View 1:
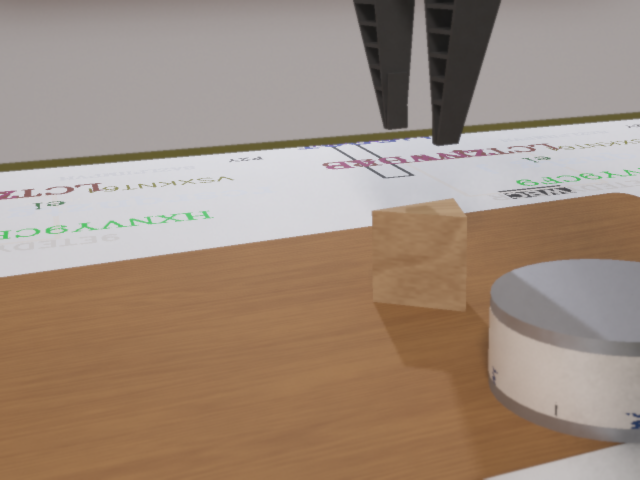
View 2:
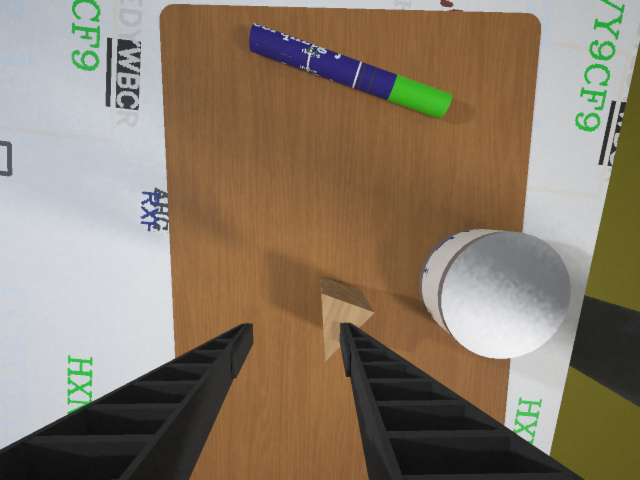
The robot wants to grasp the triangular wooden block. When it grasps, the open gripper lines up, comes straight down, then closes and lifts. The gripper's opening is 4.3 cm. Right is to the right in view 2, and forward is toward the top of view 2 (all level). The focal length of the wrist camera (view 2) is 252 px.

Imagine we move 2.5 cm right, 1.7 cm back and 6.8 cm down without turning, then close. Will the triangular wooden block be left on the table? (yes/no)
no

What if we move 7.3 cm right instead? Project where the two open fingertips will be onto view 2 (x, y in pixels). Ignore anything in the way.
(398, 332) and (483, 331)

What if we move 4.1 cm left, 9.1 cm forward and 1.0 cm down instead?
(170, 150) and (257, 150)

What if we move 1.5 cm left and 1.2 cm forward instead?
(222, 310) and (310, 309)

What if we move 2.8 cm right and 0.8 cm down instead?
(309, 325) and (389, 325)
